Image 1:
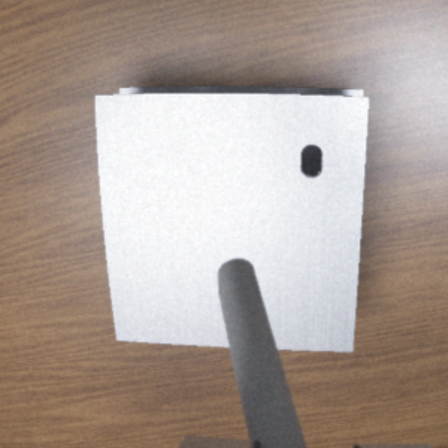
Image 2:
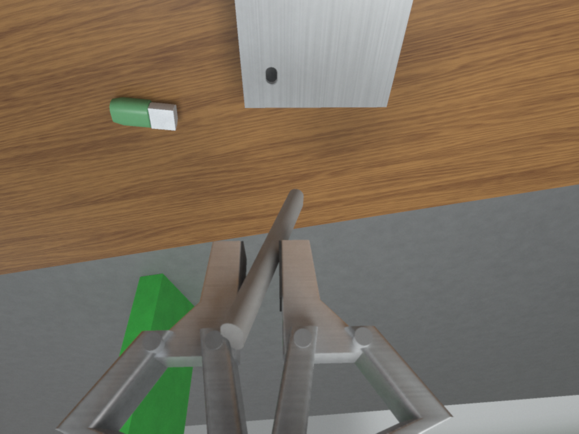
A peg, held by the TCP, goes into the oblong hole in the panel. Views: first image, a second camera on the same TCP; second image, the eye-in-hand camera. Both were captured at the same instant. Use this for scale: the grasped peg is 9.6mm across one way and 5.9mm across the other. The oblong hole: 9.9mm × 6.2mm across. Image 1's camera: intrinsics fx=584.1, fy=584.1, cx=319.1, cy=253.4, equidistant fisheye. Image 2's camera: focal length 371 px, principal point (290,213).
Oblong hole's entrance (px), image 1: (311,161)
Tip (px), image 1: (236,282)
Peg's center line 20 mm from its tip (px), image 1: (260,379)
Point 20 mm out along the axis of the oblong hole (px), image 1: (310,177)
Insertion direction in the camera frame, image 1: [0.01, -0.37, 0.93]
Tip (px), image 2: (295,199)
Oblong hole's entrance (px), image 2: (271,76)
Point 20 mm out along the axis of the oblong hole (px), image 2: (271,97)
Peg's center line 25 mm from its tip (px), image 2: (278,237)
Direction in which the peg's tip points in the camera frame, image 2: [0.25, -0.53, 0.81]
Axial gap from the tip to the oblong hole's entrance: 89 mm
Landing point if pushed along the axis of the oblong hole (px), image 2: (289,76)
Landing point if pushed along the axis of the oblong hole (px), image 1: (278,159)
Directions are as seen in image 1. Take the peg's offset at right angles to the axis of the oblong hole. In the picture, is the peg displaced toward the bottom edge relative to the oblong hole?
No
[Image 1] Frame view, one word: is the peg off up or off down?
up
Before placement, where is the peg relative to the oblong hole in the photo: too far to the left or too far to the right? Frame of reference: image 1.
It's too far to the left.
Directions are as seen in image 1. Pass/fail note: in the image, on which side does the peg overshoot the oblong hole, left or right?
Left
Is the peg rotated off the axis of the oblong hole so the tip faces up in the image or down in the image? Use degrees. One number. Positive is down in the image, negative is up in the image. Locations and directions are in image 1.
-17
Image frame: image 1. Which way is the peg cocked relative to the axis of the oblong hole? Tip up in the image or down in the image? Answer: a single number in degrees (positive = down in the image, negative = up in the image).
-17
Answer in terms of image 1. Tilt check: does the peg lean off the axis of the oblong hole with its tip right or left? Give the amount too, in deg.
Left, 15 deg
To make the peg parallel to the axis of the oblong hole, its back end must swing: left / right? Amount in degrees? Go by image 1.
Left, 15 deg
